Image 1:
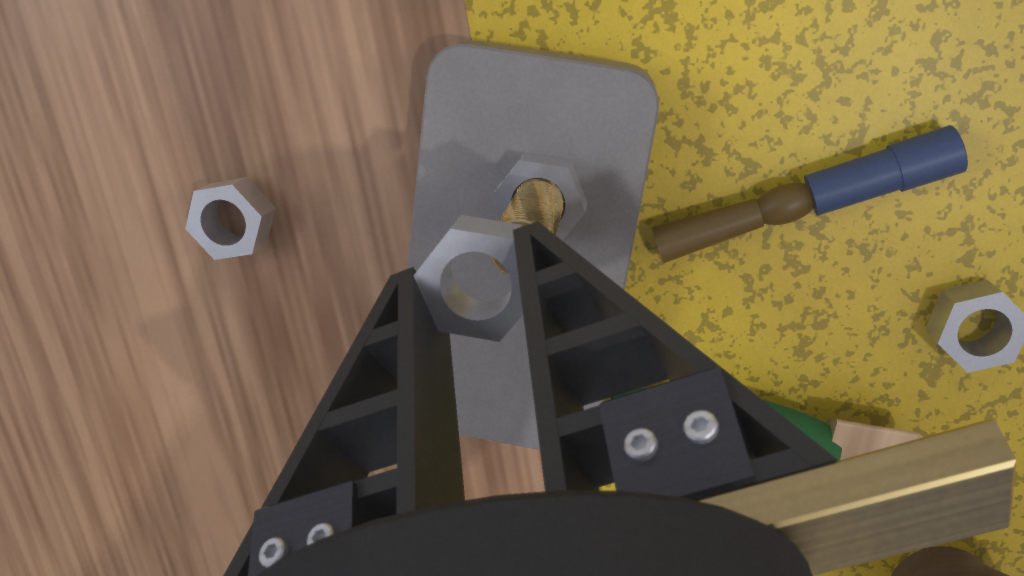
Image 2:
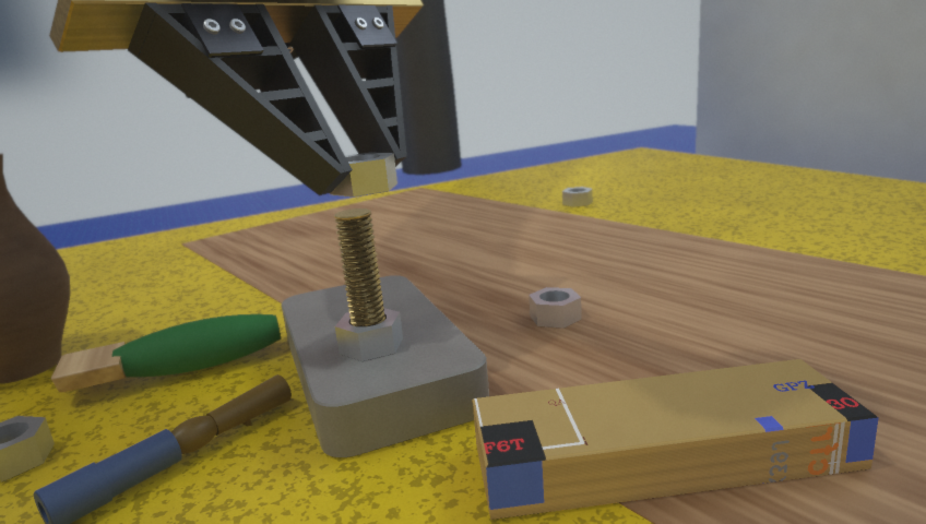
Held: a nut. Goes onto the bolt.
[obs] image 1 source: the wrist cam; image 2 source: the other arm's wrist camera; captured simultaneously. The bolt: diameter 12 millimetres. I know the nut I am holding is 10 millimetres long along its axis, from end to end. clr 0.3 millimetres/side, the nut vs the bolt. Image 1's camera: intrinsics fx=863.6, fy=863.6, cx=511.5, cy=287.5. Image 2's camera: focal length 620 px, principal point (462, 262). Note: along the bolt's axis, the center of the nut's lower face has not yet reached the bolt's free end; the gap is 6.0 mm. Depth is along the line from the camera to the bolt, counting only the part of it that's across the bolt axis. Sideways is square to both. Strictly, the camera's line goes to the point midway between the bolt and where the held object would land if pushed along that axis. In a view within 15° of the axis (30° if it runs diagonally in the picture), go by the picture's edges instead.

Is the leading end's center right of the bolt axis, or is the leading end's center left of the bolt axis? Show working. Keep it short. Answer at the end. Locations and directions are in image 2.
Leading end at (364, 189), bolt at (352, 212)
Gap along the axis ≈ 6.0 mm
Pushed straight on, it lands at (366, 208)
Its miss has a component of 14.7 px right
Scale that way ≈ 3.17 px/mm
Offset = 14.7 / 3.17 = 4.6 mm
So: Right
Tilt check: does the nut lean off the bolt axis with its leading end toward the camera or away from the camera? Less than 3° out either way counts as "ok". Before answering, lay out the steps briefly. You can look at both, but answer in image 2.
If it were straight, the nut would be seen about 79° from end-on
It's seen about 79° from end-on
Its tail end leans 79 - 79 = 0°
So: ok
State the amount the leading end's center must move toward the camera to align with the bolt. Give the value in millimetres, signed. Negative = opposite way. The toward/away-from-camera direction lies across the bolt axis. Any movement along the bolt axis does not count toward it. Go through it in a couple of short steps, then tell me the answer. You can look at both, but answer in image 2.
Image 2: leading end at (364, 189), bolt at (352, 212)
Image 1: leading end at (484, 268), bolt at (518, 249)
Let g be the gap along the axis, d the offset away from image 2's camera, and s the offset to the right in image 2
s ≈ 4.6 mm
In image 2 it looks 6.7 mm out along the axis: 0.98 g + 0.22 d = 6.7
In image 1 it looks 5.9 mm out along the axis: 0.3 g + 0.95 d + 0.06 s = 5.9
Solving: g = 5.9 mm, d = 4.0 mm
So: 4.0
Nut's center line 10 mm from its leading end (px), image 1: (475, 286)
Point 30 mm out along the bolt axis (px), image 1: (496, 301)
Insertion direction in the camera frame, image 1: [0.13, -0.32, 0.94]
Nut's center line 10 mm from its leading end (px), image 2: (360, 158)
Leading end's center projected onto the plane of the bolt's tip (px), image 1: (489, 259)
